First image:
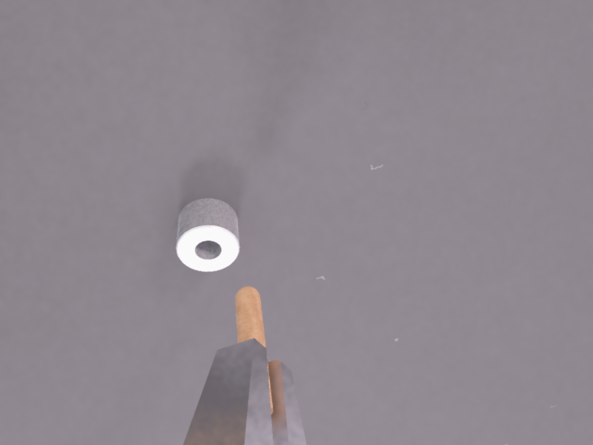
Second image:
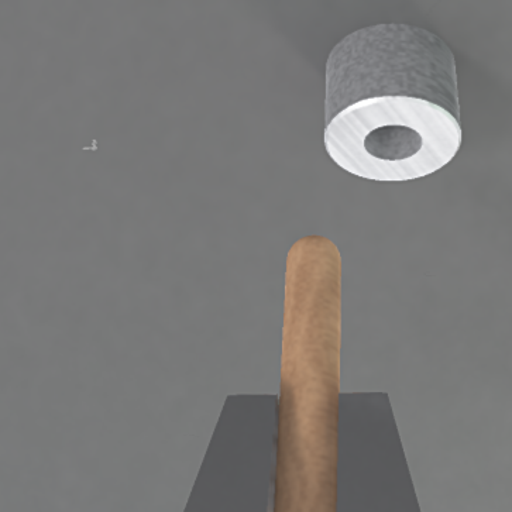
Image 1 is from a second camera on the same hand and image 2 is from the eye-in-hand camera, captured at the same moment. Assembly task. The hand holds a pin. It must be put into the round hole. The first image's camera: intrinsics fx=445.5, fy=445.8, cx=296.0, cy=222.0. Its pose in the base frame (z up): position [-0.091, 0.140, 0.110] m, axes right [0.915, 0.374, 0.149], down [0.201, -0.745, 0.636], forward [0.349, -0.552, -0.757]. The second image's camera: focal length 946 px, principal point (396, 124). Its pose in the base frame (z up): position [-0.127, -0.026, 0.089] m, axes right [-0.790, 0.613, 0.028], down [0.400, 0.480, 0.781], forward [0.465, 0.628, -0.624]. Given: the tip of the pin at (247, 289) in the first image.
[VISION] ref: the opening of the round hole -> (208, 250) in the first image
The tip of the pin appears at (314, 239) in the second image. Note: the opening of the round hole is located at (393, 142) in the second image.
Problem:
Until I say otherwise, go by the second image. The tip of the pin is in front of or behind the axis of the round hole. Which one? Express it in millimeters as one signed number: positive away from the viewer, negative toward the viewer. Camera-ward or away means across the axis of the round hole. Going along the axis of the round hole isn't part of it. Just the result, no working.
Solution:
5.9

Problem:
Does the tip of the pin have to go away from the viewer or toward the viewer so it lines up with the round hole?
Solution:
toward
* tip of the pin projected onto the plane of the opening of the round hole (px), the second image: (316, 169)
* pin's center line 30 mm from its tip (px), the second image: (307, 474)
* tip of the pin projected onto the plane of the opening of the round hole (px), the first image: (244, 262)
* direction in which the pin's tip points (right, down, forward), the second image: [-0.03, -0.78, 0.62]
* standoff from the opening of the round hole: 11.1 mm
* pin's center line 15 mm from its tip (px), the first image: (250, 333)
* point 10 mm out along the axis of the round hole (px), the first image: (208, 275)
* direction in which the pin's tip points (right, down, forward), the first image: [-0.15, -0.64, 0.76]

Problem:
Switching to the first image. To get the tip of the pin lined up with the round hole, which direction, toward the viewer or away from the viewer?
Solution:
toward

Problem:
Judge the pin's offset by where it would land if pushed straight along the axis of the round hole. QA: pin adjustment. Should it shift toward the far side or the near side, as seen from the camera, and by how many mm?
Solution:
Near side, 5.6 mm
